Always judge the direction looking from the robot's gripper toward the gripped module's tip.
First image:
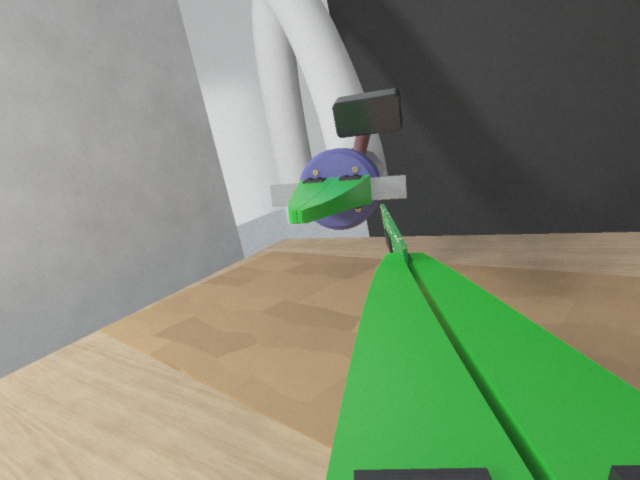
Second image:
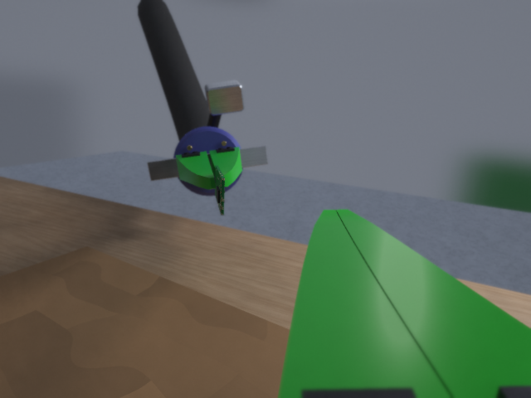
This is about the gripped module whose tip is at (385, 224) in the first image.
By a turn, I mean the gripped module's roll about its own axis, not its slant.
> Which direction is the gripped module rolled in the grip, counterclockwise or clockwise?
Counterclockwise

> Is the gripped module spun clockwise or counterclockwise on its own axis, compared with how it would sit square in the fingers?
Counterclockwise
